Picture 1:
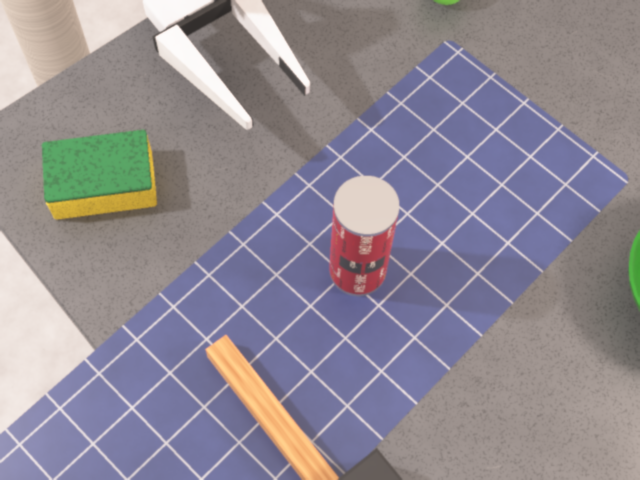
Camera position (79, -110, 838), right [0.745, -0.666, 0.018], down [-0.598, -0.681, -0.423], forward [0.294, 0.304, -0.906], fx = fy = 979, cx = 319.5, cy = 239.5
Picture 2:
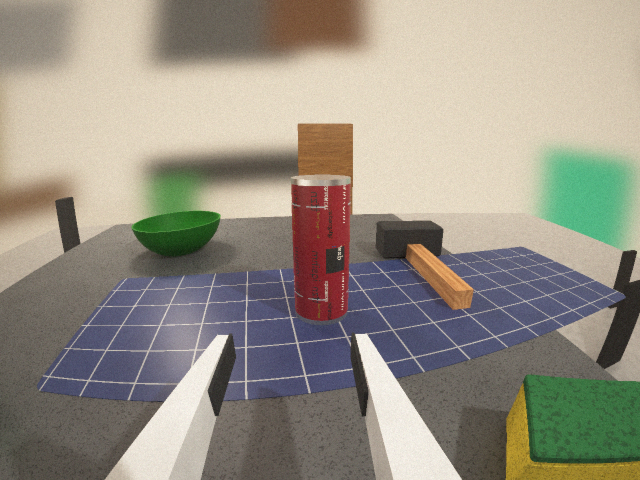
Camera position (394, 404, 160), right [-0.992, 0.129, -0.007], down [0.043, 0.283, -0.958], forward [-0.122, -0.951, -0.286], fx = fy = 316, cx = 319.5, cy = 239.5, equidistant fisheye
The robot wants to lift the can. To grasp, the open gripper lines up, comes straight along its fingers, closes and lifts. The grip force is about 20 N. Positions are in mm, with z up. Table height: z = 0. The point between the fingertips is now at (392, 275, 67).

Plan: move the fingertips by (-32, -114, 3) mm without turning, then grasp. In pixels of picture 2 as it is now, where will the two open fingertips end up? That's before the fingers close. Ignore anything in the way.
(289, 260) and (359, 258)

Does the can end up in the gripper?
No

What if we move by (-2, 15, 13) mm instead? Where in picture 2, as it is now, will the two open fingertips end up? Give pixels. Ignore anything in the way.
(230, 341) and (363, 339)

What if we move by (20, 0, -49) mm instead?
(214, 411) and (312, 414)
